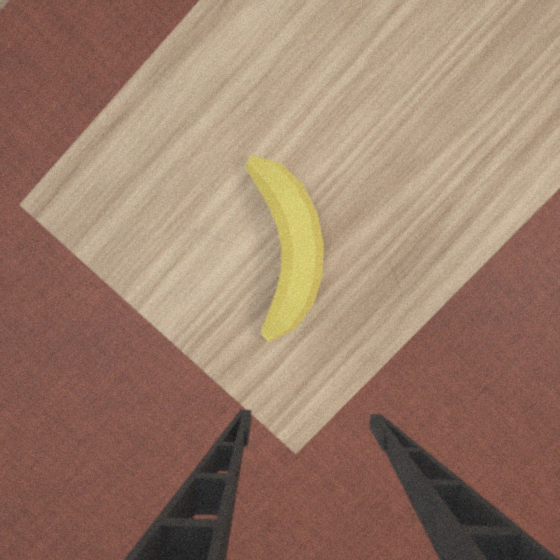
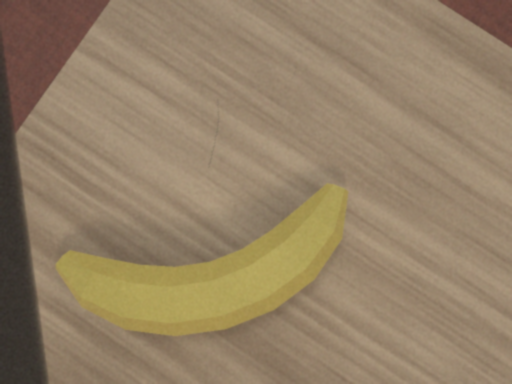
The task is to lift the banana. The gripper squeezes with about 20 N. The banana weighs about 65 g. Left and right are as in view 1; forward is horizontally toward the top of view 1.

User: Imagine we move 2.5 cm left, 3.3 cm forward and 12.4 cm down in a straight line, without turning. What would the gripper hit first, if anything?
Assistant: The banana
